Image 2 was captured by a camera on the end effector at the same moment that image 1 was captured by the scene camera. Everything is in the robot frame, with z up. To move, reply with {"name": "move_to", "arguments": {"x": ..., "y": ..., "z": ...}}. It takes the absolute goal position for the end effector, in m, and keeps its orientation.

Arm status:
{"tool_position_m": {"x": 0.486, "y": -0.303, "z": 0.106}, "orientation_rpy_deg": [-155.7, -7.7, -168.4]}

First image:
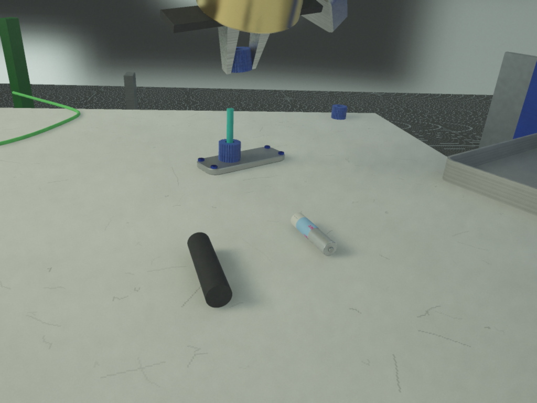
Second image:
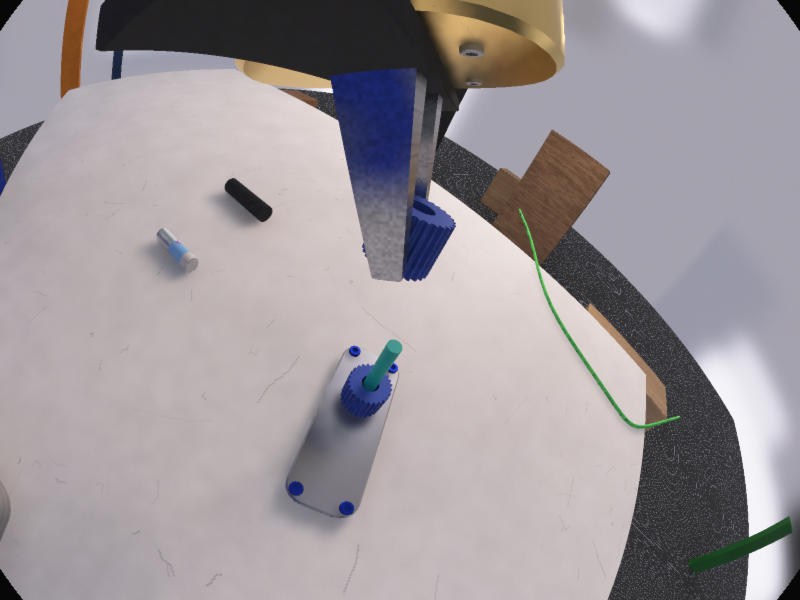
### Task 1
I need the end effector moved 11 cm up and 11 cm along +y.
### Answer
{"name": "move_to", "arguments": {"x": 0.486, "y": -0.193, "z": 0.216}}
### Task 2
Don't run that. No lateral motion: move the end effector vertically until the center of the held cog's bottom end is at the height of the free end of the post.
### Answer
{"name": "move_to", "arguments": {"x": 0.486, "y": -0.303, "z": 0.070}}
